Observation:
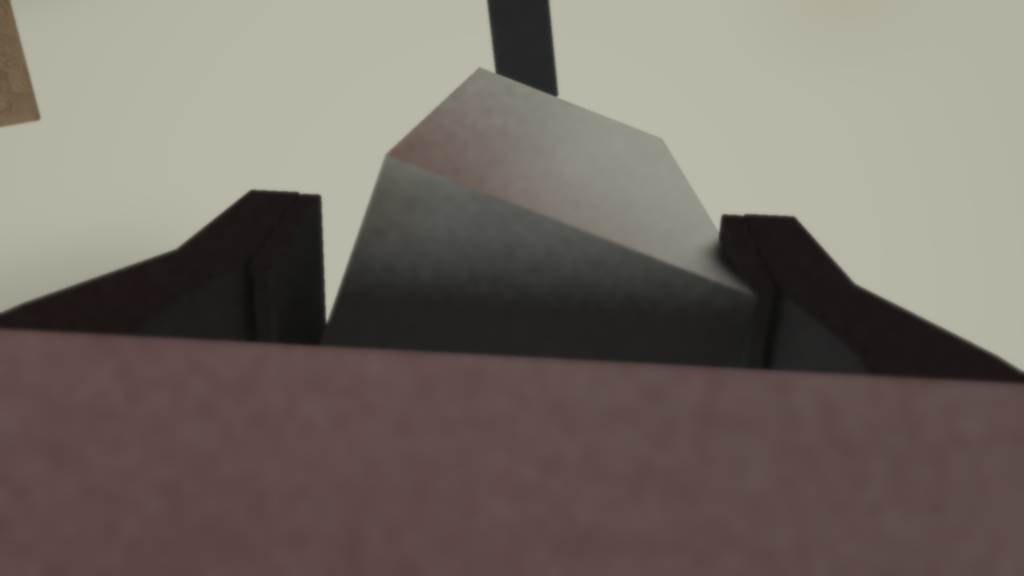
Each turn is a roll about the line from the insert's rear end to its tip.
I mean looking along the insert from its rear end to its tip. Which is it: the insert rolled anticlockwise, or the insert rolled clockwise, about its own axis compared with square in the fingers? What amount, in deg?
Clockwise, 18°
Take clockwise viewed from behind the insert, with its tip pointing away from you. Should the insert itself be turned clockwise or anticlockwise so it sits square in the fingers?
Anticlockwise
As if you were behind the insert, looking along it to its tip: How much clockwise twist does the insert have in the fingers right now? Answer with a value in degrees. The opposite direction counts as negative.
18
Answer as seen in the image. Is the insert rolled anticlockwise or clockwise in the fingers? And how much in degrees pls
Clockwise, 18°
